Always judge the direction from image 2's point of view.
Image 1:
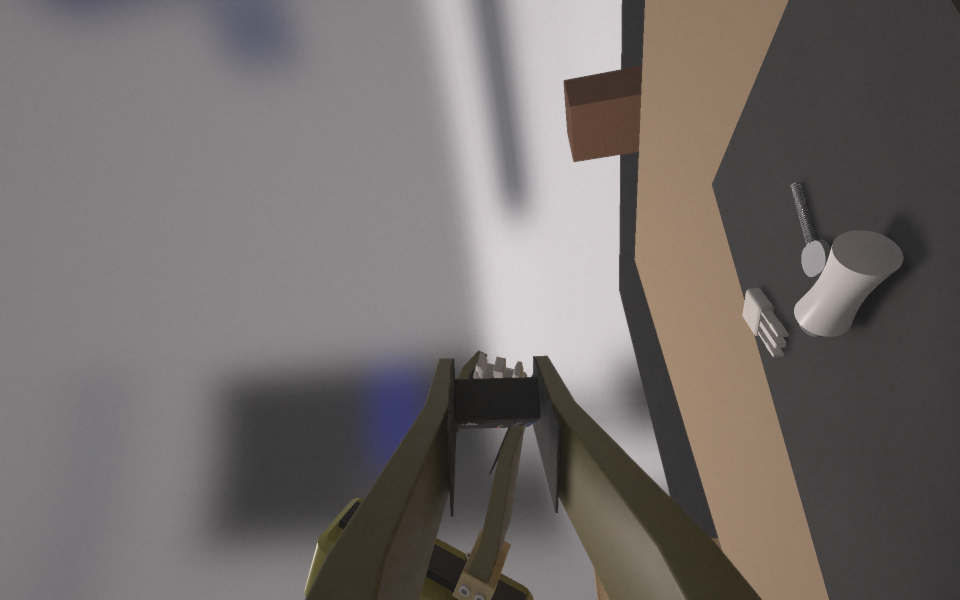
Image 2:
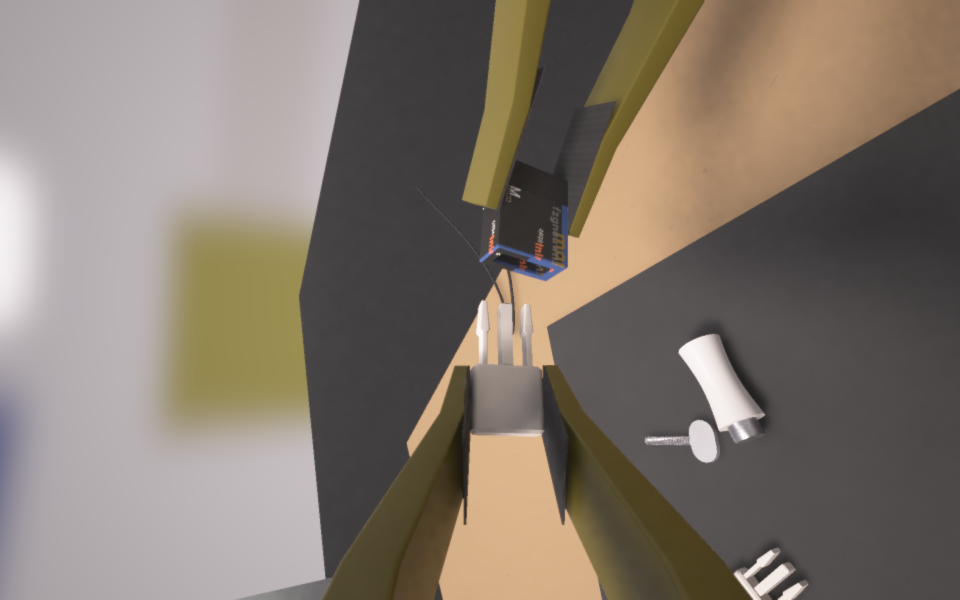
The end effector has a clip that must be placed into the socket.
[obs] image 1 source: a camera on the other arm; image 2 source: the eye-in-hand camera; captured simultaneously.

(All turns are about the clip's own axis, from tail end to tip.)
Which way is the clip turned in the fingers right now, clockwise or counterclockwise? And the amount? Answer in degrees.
Clockwise, 11°
